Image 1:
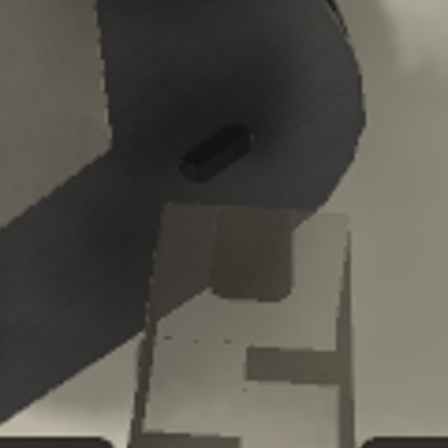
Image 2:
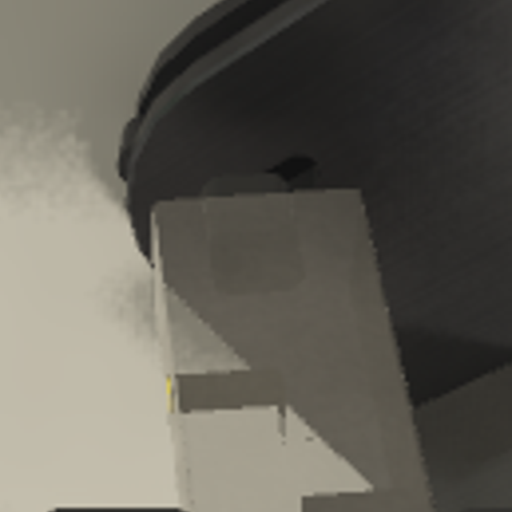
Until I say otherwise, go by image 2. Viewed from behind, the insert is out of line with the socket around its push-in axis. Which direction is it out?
Clockwise
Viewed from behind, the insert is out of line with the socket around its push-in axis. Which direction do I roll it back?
Counterclockwise
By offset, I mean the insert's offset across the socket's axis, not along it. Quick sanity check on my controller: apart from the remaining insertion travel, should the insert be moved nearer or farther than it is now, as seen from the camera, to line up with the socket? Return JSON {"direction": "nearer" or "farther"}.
{"direction": "farther"}
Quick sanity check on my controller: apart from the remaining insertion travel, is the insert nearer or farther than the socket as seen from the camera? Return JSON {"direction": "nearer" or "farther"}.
{"direction": "nearer"}
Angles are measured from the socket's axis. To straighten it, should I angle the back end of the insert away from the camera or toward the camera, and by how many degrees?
Toward the camera, 4 degrees
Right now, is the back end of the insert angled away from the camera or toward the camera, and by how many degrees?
Away from the camera, 4 degrees
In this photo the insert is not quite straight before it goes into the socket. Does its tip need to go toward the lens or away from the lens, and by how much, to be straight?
Away from the lens, 4°
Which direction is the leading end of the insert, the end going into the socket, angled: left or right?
left
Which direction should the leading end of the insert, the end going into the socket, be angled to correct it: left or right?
right
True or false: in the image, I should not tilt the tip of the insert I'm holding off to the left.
True
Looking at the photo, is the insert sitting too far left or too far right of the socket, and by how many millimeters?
Too far left, 2.9 mm
